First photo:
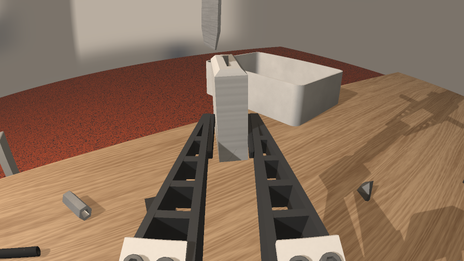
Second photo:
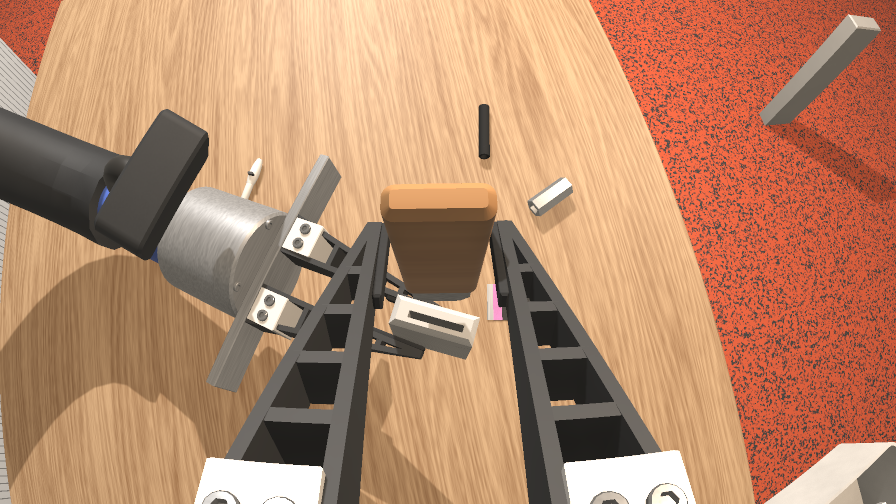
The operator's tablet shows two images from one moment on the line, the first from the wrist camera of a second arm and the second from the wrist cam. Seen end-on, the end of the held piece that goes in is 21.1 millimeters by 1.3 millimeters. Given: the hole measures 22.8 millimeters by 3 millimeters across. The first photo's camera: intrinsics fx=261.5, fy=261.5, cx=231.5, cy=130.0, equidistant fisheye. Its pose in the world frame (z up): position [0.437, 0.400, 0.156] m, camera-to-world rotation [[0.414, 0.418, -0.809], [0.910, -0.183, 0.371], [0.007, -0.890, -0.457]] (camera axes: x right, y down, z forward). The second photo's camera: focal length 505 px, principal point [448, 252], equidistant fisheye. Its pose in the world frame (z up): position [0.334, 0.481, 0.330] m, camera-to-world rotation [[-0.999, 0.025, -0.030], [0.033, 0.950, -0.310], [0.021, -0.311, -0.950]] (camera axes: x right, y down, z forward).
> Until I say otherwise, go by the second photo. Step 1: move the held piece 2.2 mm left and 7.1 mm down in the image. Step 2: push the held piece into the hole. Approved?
Not yet. Swing the held piece's tail end 3° up in the image, pivoting on its leading end. Roll it 17° clockwise, as seen from its tail end. Then make that move, and slide it straight in.
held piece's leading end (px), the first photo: [209, 47]
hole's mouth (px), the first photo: [227, 60]
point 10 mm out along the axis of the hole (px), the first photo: [227, 37]
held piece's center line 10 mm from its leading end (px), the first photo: [210, 24]
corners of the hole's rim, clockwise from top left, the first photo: [222, 55], [228, 55], [234, 65], [226, 66]
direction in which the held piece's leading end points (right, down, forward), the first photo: [-0.03, 0.89, 0.46]
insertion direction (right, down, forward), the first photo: [0.03, 0.89, 0.46]
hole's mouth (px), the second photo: [435, 321]
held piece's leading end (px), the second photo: [441, 300]
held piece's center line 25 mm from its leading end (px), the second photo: [441, 285]
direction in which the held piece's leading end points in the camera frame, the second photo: [-0.01, 0.29, 0.96]
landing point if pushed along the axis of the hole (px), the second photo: [441, 304]
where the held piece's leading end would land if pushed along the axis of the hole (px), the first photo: [210, 61]
